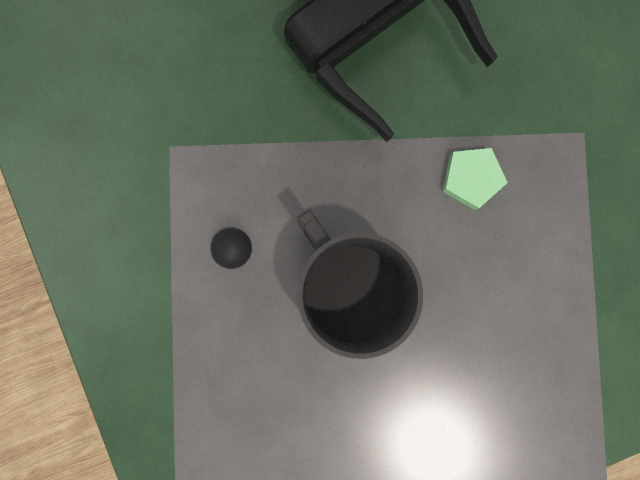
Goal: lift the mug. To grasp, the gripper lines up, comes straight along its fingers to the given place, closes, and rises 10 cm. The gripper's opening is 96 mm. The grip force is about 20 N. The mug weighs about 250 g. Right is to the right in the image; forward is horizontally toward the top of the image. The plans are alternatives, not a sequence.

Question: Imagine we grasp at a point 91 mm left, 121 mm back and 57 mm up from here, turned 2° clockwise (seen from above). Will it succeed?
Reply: No.

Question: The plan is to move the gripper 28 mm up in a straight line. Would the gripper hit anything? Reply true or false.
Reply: false

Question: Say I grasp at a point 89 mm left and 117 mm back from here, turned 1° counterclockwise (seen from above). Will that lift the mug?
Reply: Yes

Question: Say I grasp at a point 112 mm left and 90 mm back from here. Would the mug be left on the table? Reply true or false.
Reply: true

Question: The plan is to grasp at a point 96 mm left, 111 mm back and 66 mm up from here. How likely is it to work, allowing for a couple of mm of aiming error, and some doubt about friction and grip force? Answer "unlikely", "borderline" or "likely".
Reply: unlikely

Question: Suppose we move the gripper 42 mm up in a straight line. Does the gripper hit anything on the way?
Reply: No.

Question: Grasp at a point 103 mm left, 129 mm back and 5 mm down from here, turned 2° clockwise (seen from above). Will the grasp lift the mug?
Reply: Yes

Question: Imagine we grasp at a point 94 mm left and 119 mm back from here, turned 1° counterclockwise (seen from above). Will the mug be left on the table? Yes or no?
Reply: No

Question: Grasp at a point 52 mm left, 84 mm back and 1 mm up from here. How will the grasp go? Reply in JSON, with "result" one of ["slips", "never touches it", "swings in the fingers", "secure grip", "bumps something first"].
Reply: {"result": "bumps something first"}

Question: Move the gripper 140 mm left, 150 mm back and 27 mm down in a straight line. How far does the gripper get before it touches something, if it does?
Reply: About 85 mm
